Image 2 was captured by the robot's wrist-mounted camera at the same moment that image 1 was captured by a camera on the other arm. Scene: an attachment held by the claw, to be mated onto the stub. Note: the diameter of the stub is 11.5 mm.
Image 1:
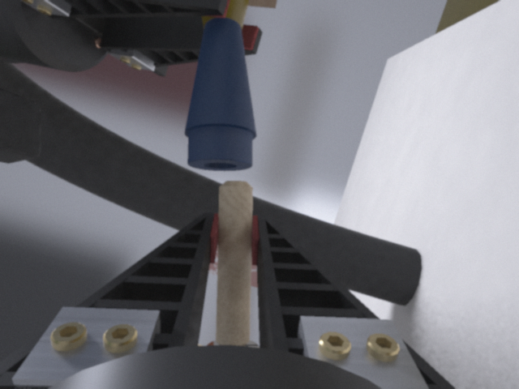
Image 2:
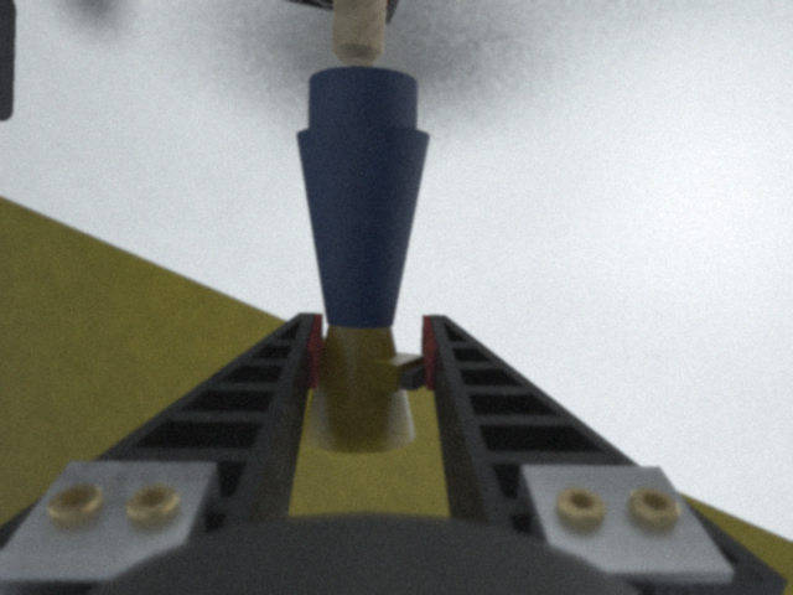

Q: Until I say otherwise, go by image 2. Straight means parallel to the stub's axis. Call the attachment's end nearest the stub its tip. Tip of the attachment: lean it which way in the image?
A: Right

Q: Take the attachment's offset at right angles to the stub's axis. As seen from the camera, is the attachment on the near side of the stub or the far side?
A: near

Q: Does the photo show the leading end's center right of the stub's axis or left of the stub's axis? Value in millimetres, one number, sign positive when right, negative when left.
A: 1.7

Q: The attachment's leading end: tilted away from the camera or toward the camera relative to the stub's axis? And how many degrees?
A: 1 degree away

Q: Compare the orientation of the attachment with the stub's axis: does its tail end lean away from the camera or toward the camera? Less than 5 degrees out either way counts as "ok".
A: ok
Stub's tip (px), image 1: x=236, y=181
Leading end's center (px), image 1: x=220, y=165
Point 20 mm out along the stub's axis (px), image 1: x=237, y=124
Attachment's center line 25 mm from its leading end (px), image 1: x=221, y=98
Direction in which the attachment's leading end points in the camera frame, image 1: [-0.01, 1.00, -0.09]
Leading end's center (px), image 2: x=363, y=82
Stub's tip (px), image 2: x=356, y=62
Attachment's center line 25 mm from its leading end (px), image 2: x=361, y=202
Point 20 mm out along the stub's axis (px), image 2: x=352, y=154
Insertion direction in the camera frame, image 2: [0.06, -0.99, -0.13]
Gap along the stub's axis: 6.0 mm
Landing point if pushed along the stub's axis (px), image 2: x=365, y=52
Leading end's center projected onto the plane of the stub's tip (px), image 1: x=219, y=182
